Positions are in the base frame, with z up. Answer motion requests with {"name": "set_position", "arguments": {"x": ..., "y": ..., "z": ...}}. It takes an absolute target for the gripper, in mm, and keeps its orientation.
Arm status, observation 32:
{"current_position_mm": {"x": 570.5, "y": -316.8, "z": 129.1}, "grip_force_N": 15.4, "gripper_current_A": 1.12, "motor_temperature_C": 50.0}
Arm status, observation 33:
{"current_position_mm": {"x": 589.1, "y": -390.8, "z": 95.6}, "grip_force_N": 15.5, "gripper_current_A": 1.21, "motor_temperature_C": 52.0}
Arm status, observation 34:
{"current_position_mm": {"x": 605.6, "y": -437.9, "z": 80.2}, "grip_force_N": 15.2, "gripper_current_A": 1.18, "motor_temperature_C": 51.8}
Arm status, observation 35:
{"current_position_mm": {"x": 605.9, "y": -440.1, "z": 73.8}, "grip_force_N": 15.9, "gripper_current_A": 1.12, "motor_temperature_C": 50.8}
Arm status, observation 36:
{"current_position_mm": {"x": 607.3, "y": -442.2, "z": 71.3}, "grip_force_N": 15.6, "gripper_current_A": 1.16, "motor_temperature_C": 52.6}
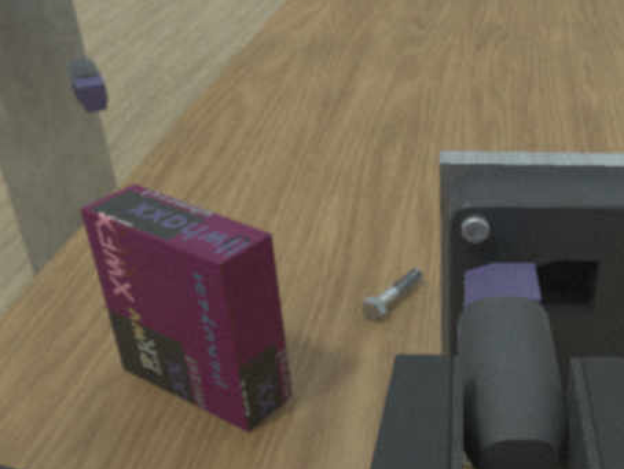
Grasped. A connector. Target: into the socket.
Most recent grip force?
15.6 N
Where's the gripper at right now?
{"x": 607.3, "y": -442.2, "z": 71.3}
